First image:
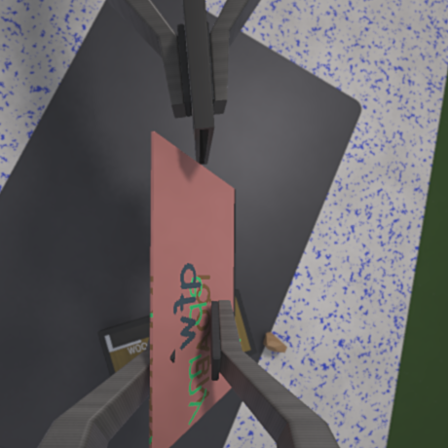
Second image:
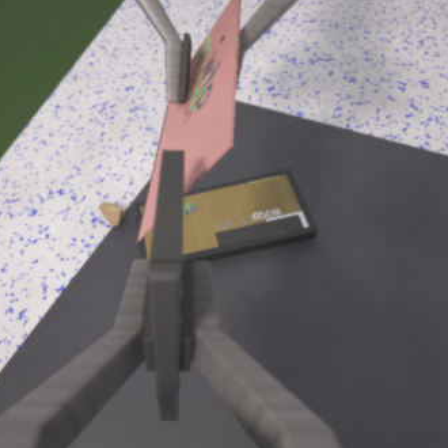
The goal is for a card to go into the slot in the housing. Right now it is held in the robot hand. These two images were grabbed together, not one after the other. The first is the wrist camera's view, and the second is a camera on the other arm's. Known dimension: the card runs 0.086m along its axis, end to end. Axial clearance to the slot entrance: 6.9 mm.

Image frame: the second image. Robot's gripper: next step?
Tilt the card's tail end 5 degrees left and 14 degrees farther from the camera, pivoting on its tip. Turn it 30 degrees clockwise, as seen from its tail end. Shift the card 8.1 mm farther from the camera. Then slide it straight in.
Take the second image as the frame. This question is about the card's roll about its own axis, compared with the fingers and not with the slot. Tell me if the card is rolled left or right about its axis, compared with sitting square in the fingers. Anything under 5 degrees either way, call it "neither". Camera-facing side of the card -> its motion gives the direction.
right
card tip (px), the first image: [204, 168]
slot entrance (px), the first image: [202, 151]
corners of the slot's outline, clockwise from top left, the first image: [199, 129], [209, 128], [204, 164], [199, 164]
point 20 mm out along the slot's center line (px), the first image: [207, 206]
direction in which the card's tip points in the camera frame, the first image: [0.01, -1.00, 0.00]
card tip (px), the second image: [175, 203]
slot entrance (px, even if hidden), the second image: [173, 239]
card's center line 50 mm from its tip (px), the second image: [193, 97]
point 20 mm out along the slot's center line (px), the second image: [175, 198]
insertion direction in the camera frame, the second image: [0.00, 0.67, -0.74]
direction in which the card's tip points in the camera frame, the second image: [-0.11, 0.82, -0.56]
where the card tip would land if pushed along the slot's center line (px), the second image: [174, 218]
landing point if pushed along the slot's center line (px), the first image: [202, 146]
